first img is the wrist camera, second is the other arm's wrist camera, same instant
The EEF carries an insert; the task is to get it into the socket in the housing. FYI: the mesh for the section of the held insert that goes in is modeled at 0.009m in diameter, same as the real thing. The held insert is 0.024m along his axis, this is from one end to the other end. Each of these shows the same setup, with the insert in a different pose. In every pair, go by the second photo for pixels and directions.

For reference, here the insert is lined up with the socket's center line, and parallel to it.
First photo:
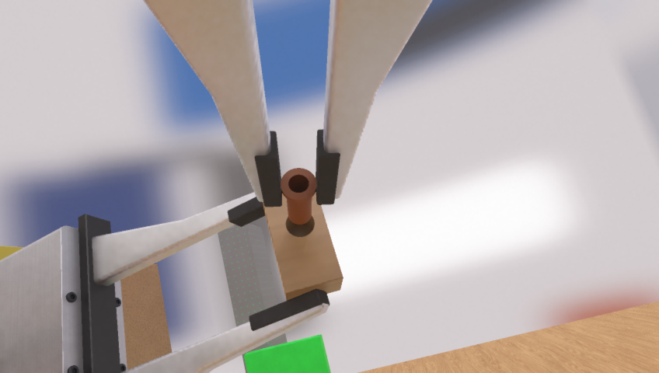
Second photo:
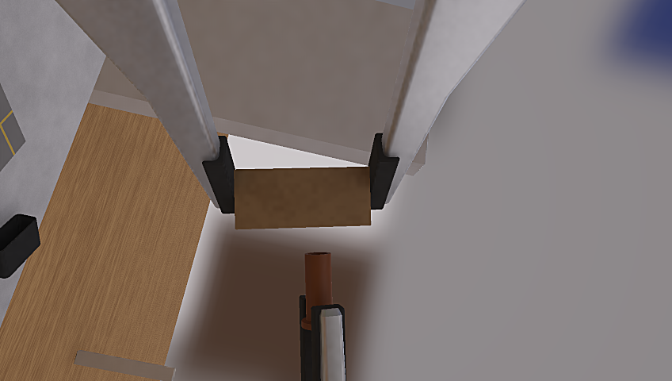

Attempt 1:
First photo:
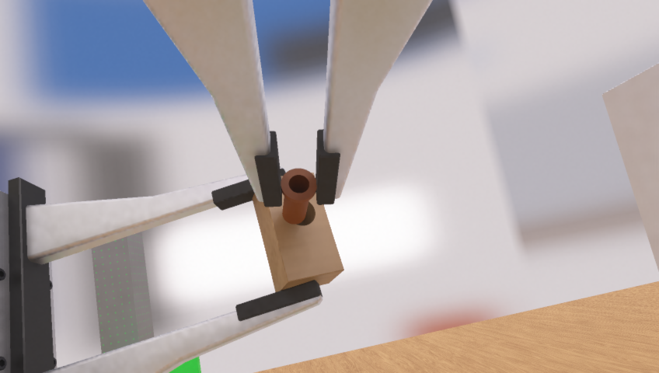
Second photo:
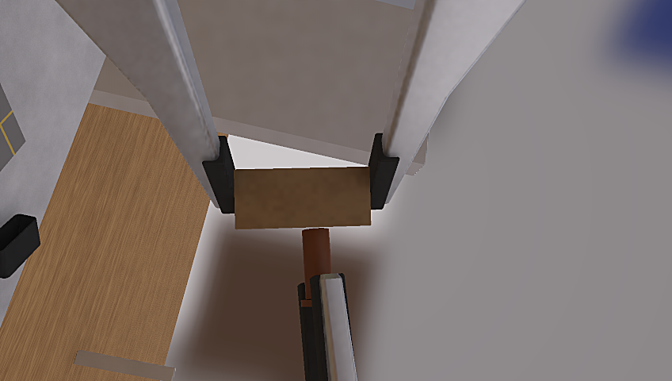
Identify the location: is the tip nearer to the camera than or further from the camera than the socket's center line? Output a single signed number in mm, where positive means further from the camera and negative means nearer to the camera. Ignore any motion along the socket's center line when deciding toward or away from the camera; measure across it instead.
-3.6
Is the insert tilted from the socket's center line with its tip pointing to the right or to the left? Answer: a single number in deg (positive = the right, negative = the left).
-2
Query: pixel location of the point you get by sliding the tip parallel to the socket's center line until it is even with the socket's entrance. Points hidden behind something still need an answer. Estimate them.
(315, 225)
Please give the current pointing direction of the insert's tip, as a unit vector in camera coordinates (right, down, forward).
[-0.07, -0.98, 0.20]

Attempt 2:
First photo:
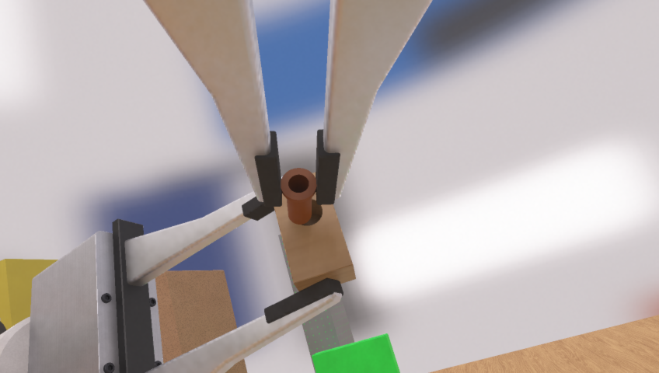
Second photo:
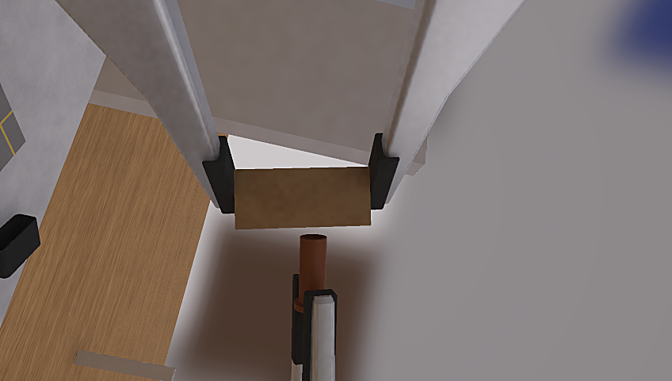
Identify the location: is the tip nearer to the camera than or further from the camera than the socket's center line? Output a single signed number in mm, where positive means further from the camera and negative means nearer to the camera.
-3.1
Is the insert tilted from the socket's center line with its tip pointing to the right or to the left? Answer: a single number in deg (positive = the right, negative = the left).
+3
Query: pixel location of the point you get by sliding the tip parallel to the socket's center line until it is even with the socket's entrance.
(313, 225)
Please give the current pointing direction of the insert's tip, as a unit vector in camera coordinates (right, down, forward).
[0.03, -0.99, -0.12]

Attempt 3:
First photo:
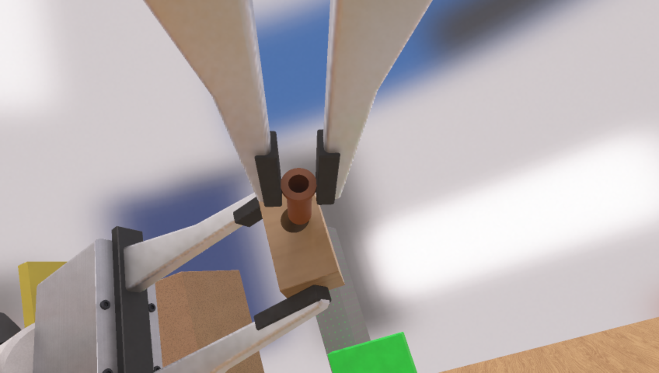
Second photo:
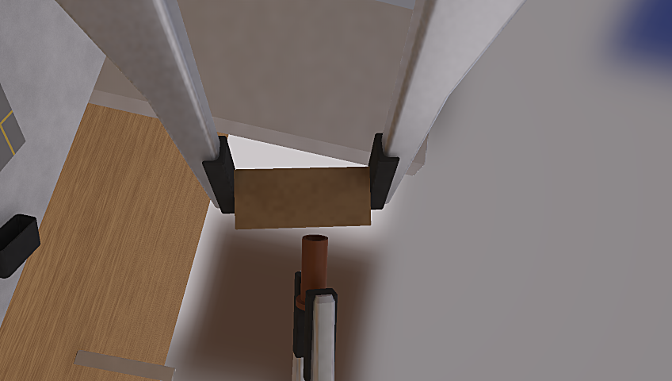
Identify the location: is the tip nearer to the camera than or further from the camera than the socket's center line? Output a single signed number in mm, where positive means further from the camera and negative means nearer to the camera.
+2.8
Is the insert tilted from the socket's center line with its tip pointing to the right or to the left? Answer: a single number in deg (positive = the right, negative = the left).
+3
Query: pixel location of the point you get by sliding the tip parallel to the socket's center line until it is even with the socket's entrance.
(314, 224)
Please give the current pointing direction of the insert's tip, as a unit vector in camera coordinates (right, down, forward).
[0.04, -0.99, -0.16]

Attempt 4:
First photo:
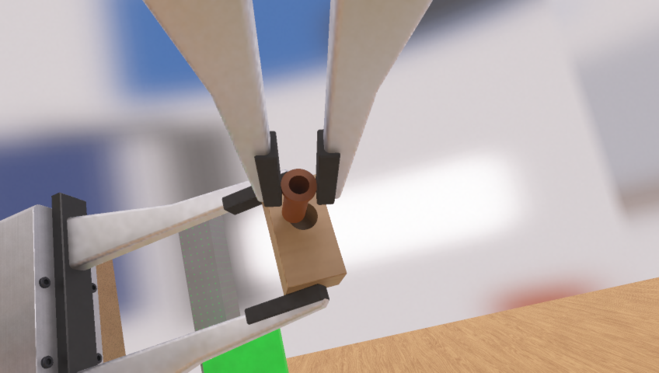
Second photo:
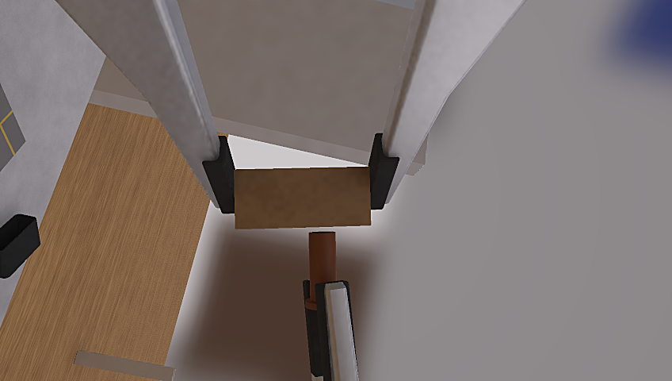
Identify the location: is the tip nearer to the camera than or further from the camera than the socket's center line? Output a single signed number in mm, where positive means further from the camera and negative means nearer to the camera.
-3.5
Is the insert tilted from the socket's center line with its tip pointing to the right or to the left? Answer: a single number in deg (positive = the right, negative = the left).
0
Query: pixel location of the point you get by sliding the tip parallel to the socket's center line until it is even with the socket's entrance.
(321, 225)
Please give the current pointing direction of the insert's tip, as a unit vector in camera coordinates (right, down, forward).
[-0.03, -1.00, 0.02]

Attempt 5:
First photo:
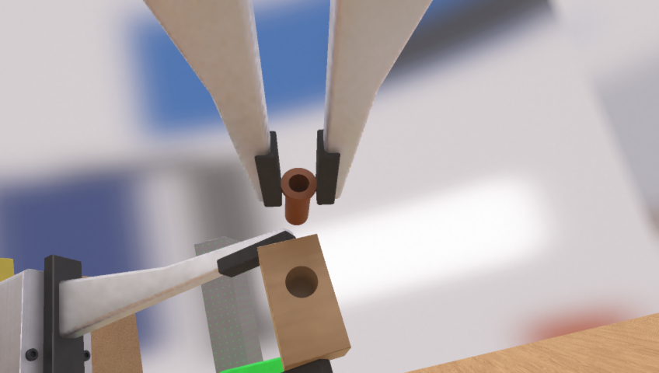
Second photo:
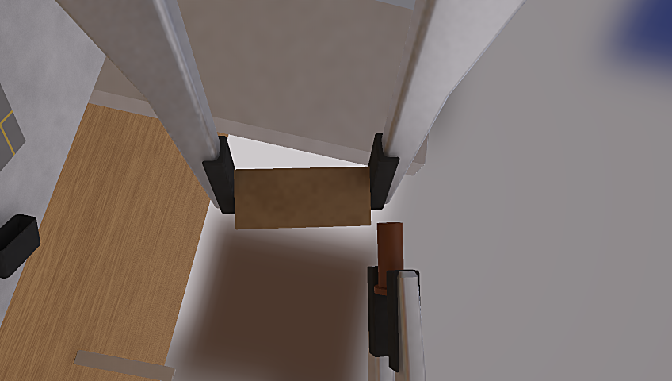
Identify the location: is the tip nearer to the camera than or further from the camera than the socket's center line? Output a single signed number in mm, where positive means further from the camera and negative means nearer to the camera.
+7.6
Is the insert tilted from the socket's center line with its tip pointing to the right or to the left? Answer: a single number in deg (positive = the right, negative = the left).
0
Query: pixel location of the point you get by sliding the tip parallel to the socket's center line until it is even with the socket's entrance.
(389, 222)
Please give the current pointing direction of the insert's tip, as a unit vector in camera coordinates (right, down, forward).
[-0.03, -1.00, 0.02]
